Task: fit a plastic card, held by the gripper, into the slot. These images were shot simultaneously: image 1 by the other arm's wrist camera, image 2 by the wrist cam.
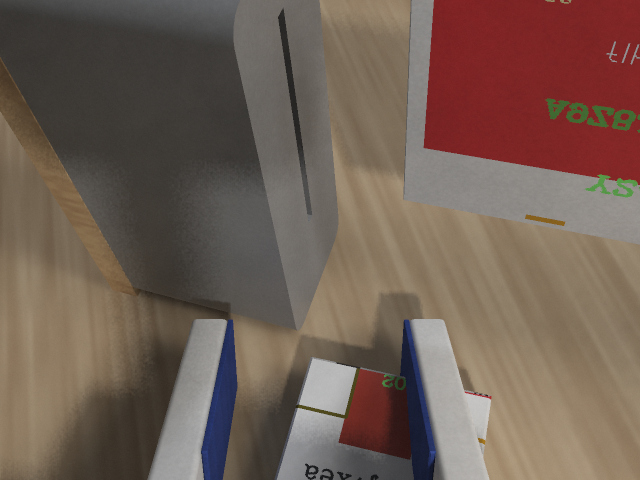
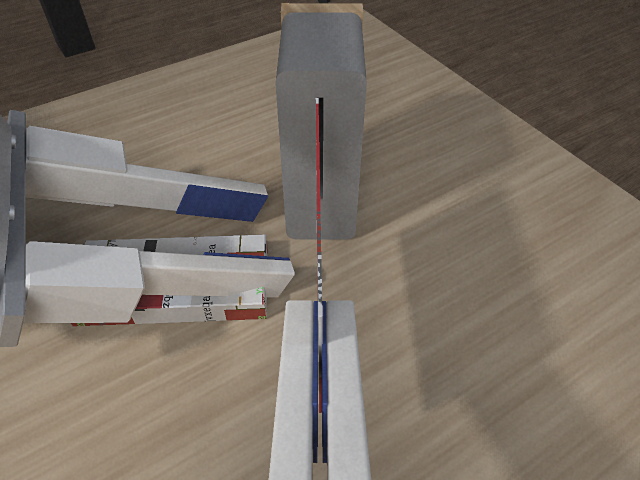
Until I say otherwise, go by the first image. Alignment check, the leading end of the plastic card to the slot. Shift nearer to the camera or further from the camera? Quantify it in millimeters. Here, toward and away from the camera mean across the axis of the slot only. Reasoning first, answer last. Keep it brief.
The first image: tip at [407, 97], slot at [298, 133]
The second image: tip at [317, 159], slot at [320, 154]
Let g be the gap along the axis, d the offset away from the first image's camera, and s the offset downward in the first image
s ≈ -9.7 mm
In the first image it looks 16.6 mm out along the axis: 0.96 g + 0.29 d + 0.01 s = 16.6
In the second image it looks -1.0 mm across the axis (right is positive): 0.69 d - 0.73 s = -1.0
Solving: g = 20.9 mm, d = -11.7 mm
Final answer: 11.7 mm further
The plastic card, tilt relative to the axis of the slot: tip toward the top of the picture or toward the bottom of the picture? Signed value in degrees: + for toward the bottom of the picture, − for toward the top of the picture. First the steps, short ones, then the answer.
Tip at [407, 97]
30 mm back along its center line: [596, 126]
If it were straight, that would be at [596, 129]
The difference has a component of 3.4 px toward the top of the picture
At about 6.61 px/mm, that's 3.4 / 6.61 = 0.5 mm
Its rear end leans asin(0.5 / 30) = 1° that way, so its tip points toward the bottom of the picture
Final answer: 1
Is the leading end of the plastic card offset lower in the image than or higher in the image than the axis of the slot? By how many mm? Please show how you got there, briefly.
Tip at [407, 97], slot at [298, 133]
Gap along the axis ≈ 21.1 mm
Pushed straight in, it lands at [287, 76]
Its miss has a component of 54.1 px toward the top of the picture
Scale that way ≈ 5.6 px/mm
Offset = 54.1 / 5.6 = 9.7 mm
Final answer: 9.7 mm higher
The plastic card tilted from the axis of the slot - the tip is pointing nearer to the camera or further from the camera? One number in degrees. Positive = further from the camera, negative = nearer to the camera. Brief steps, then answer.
Tip at [407, 97]
30 mm back along its center line: [596, 126]
If it were straight, that would be at [596, 129]
The difference has a component of 0.3 px further from the camera
At about 0.75 px/mm, that's 0.3 / 0.75 = 0.4 mm
Its rear end leans asin(0.4 / 30) = 1° that way, so its tip points nearer to the camera
Final answer: -1
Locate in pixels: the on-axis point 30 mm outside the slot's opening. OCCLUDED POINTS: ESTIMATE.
[454, 163]
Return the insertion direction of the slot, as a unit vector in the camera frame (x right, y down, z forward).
[-0.95, -0.22, 0.24]
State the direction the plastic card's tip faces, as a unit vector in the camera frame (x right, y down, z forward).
[-0.95, -0.20, 0.23]
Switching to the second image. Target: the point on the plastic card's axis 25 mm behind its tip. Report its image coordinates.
[318, 208]
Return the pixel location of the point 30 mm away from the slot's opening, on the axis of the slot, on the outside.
[319, 205]
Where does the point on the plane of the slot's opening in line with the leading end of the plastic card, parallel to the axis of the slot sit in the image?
[318, 124]
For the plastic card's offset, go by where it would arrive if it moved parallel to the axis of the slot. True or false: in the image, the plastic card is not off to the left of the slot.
False
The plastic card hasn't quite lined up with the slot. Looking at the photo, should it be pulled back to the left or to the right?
It should be pulled back to the right.
